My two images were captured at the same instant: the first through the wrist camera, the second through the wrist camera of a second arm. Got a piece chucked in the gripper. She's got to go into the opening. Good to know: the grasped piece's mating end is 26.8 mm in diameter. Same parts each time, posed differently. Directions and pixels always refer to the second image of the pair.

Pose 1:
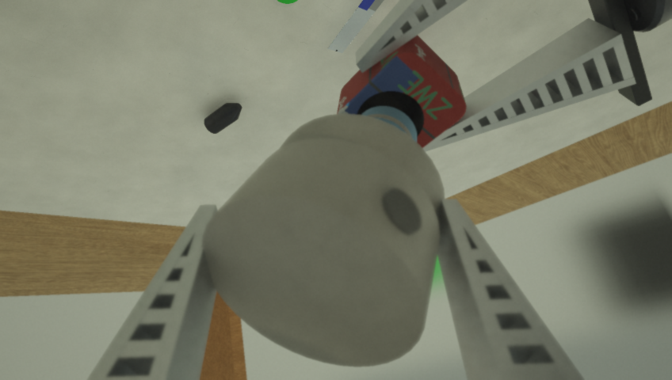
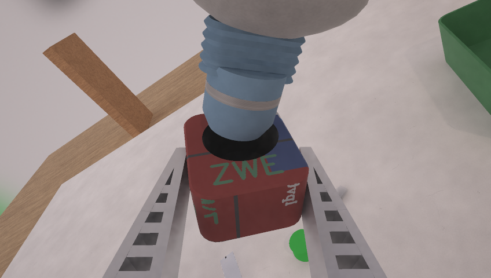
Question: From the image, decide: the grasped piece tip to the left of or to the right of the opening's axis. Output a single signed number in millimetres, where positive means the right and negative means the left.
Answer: -1.6
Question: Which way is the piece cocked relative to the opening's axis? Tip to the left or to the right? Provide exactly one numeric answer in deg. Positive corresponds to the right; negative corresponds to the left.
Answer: -13
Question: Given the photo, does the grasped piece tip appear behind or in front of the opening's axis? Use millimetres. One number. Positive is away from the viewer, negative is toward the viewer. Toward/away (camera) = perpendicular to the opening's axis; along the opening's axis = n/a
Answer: +2.0
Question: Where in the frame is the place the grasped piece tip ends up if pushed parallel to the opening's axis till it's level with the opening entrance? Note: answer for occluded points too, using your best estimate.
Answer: [236, 131]
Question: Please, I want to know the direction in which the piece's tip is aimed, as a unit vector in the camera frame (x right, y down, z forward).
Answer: [-0.20, 0.83, 0.52]

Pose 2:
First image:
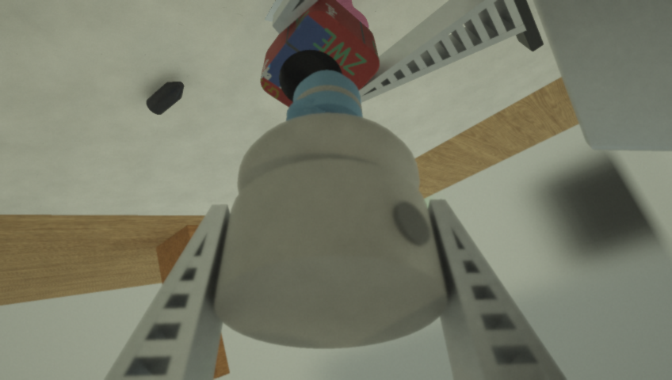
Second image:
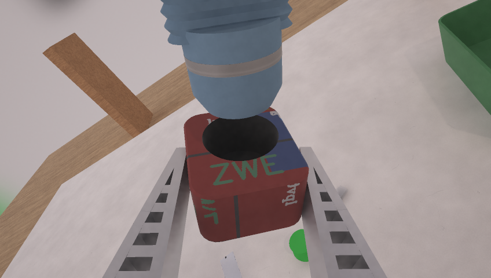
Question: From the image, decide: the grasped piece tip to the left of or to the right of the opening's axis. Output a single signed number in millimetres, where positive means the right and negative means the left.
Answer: +0.1
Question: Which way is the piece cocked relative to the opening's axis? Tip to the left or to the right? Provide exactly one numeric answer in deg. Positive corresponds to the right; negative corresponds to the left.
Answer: +4
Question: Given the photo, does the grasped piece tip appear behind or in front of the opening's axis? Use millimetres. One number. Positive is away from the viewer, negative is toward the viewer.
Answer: -9.2
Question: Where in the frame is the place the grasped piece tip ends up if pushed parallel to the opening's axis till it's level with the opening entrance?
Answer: [241, 150]
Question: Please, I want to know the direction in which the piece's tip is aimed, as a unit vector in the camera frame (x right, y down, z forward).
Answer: [0.09, 0.80, 0.59]
